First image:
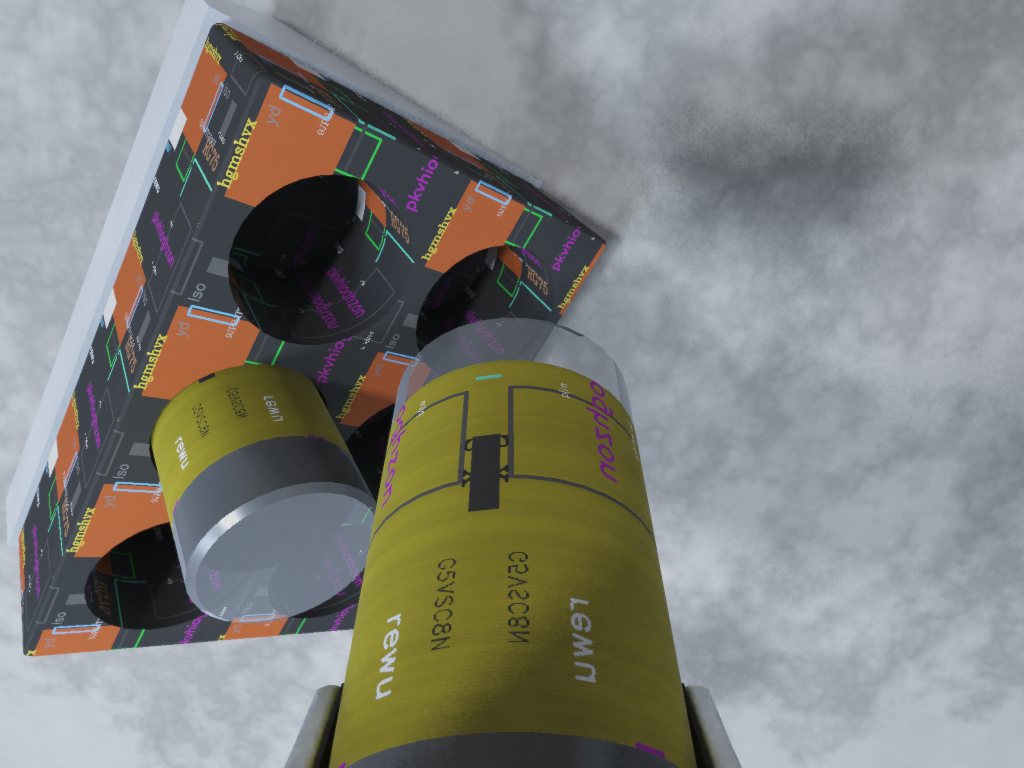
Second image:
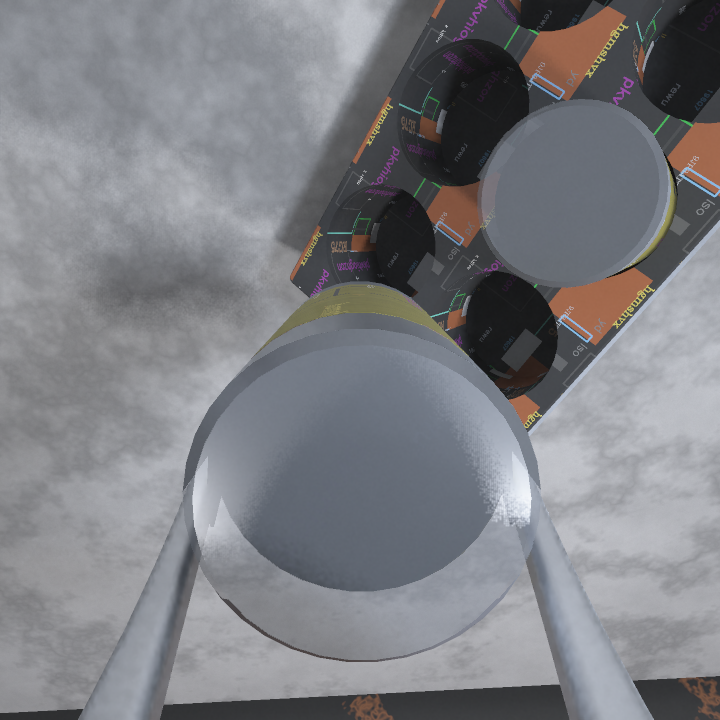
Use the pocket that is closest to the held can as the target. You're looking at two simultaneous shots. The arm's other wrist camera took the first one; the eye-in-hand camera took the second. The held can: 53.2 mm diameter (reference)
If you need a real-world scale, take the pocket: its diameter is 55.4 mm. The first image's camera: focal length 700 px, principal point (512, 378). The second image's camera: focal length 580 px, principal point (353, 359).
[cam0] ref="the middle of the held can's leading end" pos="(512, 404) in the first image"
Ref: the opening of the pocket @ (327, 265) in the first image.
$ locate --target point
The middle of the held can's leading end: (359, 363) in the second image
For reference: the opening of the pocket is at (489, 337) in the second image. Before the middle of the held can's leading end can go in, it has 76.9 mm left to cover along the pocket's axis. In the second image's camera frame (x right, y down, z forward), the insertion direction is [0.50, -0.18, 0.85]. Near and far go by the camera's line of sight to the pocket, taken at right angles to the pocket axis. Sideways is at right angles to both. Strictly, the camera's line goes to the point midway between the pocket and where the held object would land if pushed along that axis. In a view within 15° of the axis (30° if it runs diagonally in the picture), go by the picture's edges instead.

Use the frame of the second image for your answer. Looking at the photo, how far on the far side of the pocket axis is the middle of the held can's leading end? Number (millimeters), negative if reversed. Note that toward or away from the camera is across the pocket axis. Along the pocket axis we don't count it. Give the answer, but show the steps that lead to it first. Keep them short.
The second image: leading end at (359, 363), pocket at (489, 337)
The first image: leading end at (512, 404), pocket at (327, 265)
Let g be the gap along the axis, d the offset away from the second image's camera, and s the offset downward in the second image
s ≈ -9.9 mm
In the second image it looks 40.0 mm out along the axis: 0.33 g + 0.94 d + 0.06 s = 40.0
In the first image it looks 48.5 mm out along the axis: 0.54 g - 0.1 d - 0.83 s = 48.5
Solving: g = 77.6 mm, d = 16.0 mm
Answer: 16.0

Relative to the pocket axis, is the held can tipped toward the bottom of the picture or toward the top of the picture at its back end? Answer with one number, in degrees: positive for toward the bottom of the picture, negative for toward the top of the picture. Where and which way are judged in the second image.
12

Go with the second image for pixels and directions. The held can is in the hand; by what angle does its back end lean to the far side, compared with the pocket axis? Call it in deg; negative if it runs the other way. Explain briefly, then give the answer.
Leading end at (359, 363)
50 mm back along its center line: (360, 406)
If it were straight, that would be at (261, 401)
The difference has a component of 72.0 px to the near side
At about 3.26 px/mm, that's 72.0 / 3.26 = 22.1 mm
Its back end leans asin(22.1 / 50) = 26° that way, so its leading end points to the far side
Answer: -26

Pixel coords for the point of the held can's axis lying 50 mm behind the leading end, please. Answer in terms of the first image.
(512, 596)

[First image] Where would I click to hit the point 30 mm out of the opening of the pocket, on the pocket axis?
(363, 318)

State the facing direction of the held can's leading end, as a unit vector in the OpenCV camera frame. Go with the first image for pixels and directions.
[0.00, -0.66, 0.75]

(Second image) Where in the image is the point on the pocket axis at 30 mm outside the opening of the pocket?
(465, 349)

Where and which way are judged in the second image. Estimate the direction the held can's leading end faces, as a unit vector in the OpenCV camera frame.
[0.01, -0.20, 0.98]

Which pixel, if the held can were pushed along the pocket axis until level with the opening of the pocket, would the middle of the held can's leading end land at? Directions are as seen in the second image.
(446, 330)

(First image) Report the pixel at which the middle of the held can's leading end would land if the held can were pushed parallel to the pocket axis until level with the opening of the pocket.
(388, 253)
